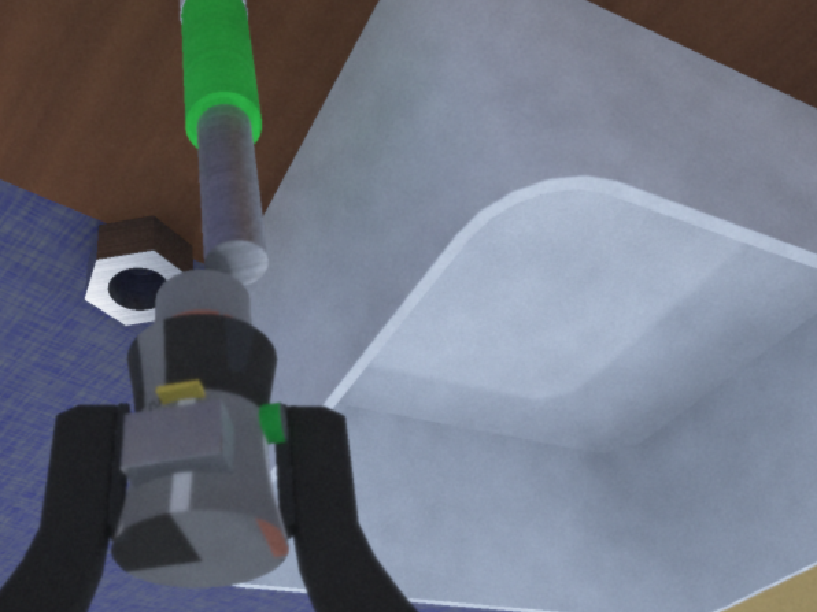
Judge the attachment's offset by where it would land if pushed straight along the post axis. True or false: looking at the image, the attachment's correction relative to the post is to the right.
True

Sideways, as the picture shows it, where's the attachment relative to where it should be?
Too far left

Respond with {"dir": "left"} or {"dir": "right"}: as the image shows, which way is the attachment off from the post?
{"dir": "left"}

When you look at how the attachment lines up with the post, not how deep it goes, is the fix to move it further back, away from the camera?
No

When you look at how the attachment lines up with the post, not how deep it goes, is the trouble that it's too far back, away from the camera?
Yes

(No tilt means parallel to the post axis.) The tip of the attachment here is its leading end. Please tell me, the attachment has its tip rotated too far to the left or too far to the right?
Too far to the right.

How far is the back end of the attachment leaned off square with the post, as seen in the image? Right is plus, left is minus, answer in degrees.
-3°

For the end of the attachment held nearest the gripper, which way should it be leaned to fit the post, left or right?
right
